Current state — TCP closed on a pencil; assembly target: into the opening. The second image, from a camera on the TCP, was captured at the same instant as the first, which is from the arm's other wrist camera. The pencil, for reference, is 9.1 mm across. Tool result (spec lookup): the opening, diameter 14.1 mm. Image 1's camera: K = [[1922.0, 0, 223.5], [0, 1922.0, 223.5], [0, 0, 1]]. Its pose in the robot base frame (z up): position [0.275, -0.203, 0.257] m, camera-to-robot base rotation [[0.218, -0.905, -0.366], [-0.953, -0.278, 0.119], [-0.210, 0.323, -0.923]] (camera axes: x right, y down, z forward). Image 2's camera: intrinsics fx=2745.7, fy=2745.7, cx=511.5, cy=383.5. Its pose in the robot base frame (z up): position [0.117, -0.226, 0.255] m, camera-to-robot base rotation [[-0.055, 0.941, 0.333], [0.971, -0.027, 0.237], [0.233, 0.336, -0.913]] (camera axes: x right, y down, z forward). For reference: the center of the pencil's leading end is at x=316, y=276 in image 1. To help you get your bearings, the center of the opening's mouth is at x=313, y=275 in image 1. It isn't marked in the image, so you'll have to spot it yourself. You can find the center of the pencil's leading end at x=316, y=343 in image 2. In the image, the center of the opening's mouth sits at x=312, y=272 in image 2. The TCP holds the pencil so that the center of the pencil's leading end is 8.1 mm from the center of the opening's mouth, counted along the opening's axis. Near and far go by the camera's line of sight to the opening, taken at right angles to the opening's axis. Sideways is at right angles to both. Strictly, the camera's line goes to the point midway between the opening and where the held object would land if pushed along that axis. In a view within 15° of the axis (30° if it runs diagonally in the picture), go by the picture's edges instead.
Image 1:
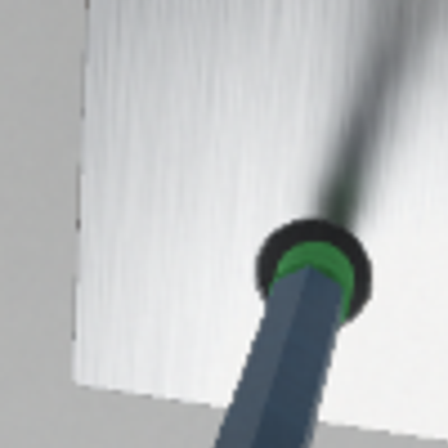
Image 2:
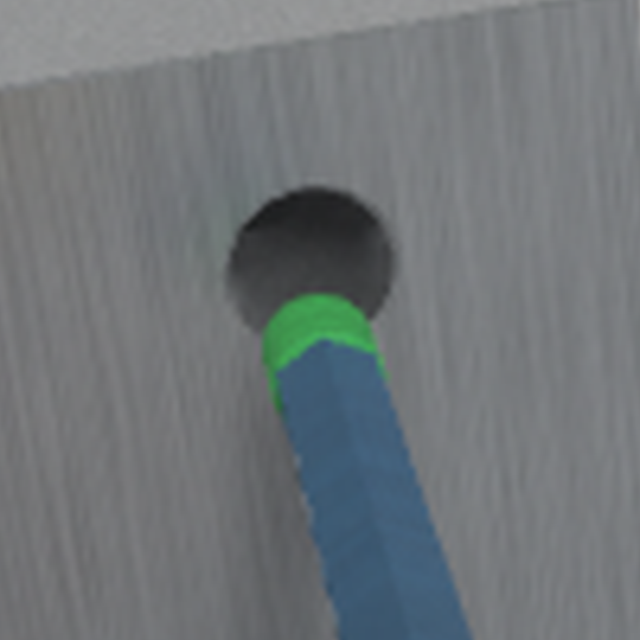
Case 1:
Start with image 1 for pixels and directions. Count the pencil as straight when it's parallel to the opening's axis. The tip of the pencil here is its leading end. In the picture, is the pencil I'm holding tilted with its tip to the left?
Yes

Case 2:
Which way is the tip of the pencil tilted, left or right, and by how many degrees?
Left, 3 degrees

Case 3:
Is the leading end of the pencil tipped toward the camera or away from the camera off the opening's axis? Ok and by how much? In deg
away, 3 degrees

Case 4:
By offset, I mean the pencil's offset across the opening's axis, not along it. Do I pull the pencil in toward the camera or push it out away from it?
Push it out away from the camera, 3.5 mm.

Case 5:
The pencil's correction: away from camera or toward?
Away from the camera.
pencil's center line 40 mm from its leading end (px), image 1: x=276, y=405
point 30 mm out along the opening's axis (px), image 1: x=267, y=372
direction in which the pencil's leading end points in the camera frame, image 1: [0.14, -0.29, 0.95]
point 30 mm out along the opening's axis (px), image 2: x=380, y=394
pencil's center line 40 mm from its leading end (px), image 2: x=380, y=561
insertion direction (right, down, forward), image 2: [-0.23, -0.34, 0.91]
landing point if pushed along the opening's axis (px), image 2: x=300, y=312
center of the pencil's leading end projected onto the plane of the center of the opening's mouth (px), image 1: x=327, y=252

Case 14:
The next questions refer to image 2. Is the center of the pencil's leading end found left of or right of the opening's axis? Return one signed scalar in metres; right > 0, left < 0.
-0.0024

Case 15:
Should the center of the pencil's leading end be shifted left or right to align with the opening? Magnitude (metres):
right, 0.0024 m
